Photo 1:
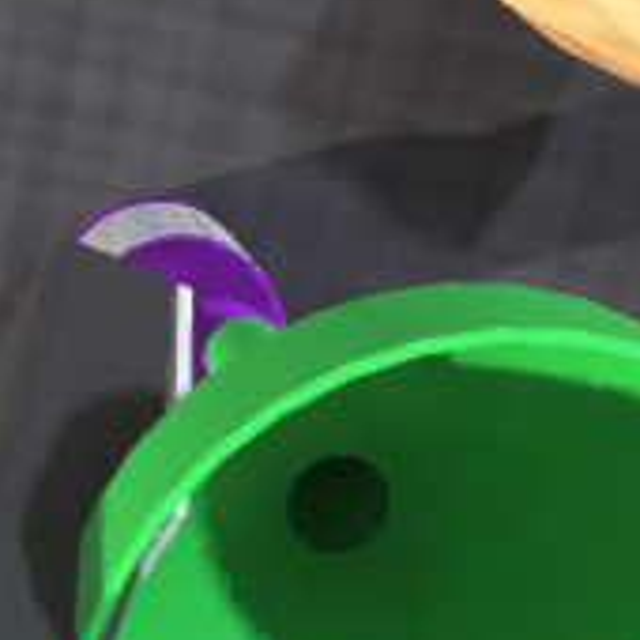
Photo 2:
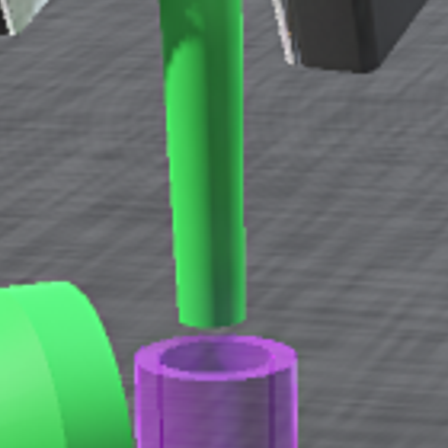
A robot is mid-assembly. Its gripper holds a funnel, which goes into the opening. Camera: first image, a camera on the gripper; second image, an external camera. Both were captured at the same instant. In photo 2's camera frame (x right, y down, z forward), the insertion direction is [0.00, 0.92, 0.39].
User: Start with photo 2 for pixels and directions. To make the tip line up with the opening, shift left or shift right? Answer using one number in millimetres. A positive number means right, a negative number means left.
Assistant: +0.3
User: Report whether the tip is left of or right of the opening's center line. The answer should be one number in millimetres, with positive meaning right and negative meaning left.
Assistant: -0.3
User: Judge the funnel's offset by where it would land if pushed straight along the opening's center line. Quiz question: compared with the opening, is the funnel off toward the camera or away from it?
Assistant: Away from it
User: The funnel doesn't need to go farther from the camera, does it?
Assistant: No, it doesn't.
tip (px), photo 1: (244, 355)
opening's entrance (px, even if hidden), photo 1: (254, 465)
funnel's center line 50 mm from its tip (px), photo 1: (364, 545)
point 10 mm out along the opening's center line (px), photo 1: (274, 500)
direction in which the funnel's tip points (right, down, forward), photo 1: [-0.16, -0.37, 0.91]
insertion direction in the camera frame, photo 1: [-0.18, -0.37, 0.91]
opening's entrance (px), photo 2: (215, 356)
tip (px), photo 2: (211, 318)
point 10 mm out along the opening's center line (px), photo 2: (213, 271)
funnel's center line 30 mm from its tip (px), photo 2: (202, 62)
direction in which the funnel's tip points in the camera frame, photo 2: [0.01, 0.92, 0.39]
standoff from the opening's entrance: 1.2 mm
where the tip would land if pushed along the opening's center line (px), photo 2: (212, 328)
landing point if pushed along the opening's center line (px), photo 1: (242, 352)
